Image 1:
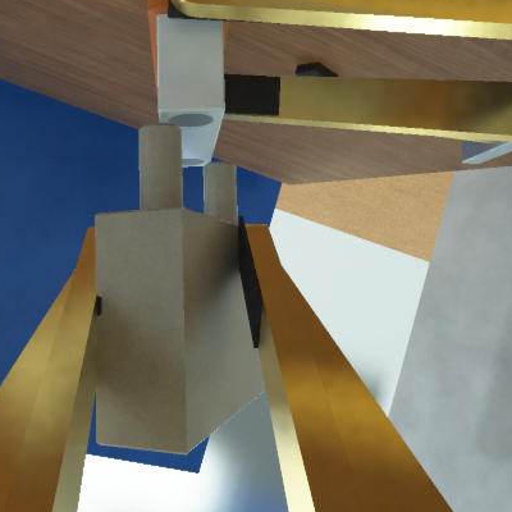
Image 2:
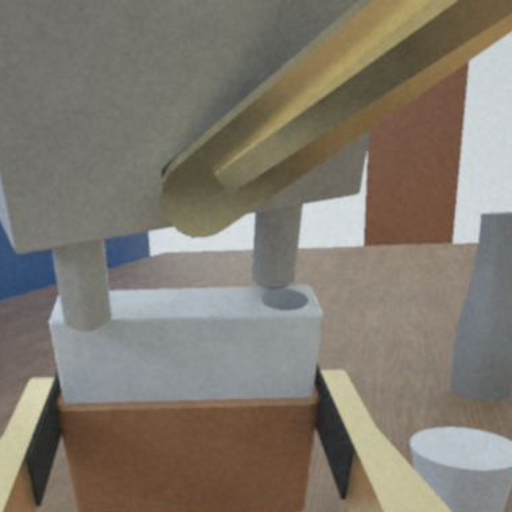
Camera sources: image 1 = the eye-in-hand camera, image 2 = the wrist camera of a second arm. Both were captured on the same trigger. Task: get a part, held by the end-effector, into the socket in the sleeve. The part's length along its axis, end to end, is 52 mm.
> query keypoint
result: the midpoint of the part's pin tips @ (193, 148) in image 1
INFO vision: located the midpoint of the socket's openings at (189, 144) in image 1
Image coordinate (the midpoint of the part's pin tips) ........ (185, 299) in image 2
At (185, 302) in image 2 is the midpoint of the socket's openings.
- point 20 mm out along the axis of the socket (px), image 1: (191, 242)
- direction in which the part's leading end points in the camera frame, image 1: [-0.02, -0.99, 0.10]
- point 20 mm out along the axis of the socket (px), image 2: (182, 180)
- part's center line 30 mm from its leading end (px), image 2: (181, 100)
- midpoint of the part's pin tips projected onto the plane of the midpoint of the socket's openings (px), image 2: (185, 304)
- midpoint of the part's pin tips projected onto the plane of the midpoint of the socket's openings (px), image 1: (193, 144)
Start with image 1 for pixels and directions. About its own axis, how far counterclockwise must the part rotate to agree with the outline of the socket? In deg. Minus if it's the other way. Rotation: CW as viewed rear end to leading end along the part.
-22
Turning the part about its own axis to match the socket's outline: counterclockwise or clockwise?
clockwise
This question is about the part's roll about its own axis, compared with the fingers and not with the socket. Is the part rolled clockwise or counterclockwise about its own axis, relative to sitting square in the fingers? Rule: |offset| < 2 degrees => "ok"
counterclockwise
